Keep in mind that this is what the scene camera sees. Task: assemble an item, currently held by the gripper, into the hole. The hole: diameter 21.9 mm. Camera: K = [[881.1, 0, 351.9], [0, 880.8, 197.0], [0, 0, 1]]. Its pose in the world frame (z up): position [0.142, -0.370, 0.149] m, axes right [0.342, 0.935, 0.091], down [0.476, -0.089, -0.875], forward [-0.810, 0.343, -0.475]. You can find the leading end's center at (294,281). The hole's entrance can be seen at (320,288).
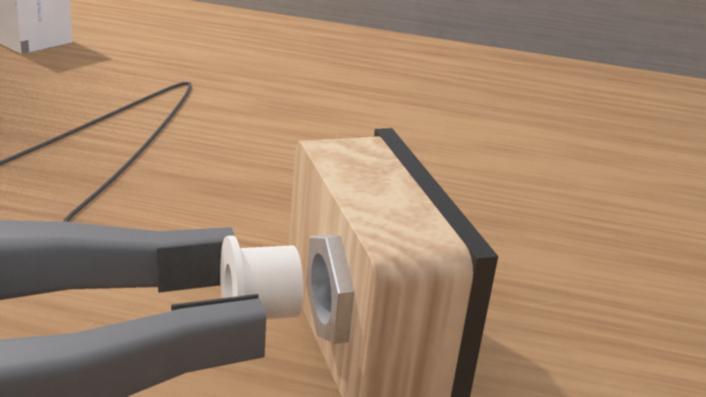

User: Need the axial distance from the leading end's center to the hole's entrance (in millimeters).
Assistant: 8.8
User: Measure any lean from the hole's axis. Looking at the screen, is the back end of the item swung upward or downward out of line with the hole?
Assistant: upward
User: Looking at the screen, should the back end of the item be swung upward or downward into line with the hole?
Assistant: downward
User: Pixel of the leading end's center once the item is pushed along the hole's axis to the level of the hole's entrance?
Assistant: (322,278)
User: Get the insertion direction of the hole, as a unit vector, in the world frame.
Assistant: [0.04, 1.00, 0.00]
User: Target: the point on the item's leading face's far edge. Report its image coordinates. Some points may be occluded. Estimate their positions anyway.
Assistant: (286,282)
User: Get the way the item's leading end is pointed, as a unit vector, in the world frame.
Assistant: [0.06, 1.00, -0.03]
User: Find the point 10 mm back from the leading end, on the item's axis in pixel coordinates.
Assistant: (261,283)
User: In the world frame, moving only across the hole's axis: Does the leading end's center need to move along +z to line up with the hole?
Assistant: no
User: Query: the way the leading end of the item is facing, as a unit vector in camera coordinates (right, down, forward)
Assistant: [0.95, -0.03, 0.30]
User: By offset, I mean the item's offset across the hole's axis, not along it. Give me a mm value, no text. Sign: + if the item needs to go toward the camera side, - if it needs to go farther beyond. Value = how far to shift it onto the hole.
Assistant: -2.5
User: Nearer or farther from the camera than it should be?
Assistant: nearer
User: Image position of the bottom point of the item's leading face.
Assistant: (296,317)
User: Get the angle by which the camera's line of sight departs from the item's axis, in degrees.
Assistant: 76
